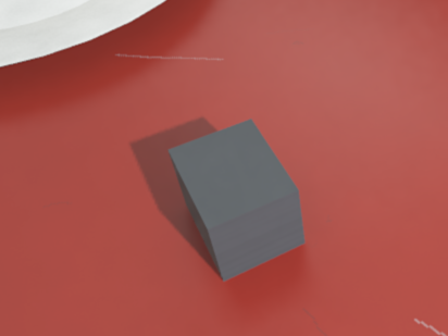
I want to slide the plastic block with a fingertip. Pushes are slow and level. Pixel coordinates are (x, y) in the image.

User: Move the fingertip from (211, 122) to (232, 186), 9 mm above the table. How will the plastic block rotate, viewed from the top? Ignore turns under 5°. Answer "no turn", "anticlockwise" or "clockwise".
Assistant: no turn
